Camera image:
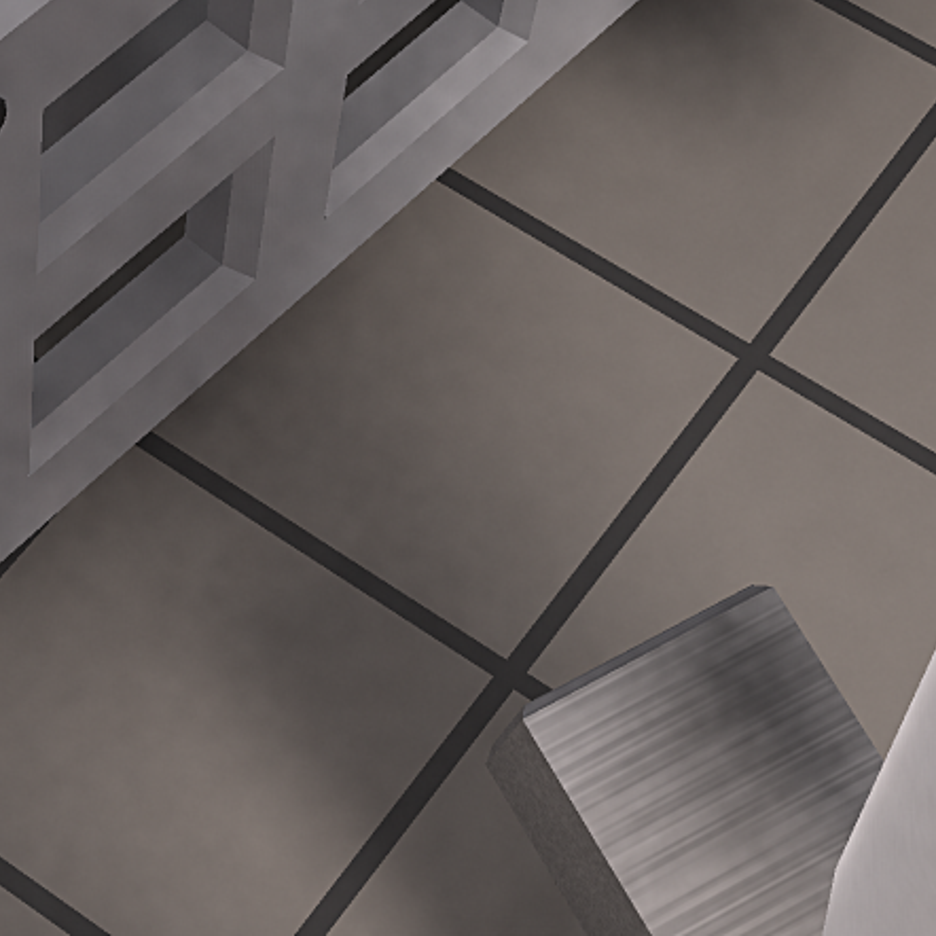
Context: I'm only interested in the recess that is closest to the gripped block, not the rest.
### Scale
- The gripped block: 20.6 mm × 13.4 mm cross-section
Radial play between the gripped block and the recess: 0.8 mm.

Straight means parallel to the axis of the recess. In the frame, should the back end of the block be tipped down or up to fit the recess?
up
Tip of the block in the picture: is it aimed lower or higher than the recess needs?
higher
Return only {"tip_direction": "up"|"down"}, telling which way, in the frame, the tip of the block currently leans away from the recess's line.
{"tip_direction": "up"}
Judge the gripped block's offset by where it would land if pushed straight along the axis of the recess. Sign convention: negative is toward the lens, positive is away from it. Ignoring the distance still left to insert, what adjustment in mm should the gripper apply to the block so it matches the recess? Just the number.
0.8
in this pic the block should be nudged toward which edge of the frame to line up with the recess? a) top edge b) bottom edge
b
